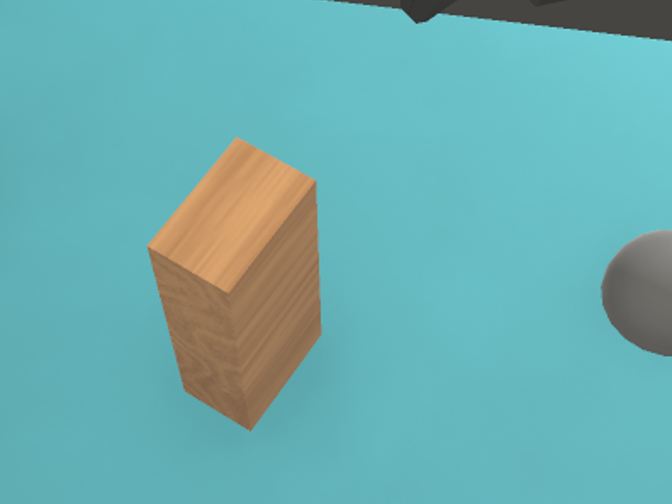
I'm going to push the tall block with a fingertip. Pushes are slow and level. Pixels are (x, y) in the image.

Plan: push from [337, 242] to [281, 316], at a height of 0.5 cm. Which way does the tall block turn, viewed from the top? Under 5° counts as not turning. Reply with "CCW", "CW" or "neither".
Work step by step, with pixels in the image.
In the image, it goes mostly down.
The center of mass is at [244, 295]. Projected to the push's height, it's at [252, 356].
The push's line passes through the center of mass.
Pushing down, through the center of mass, slides it with almost no turn.
Answer: neither
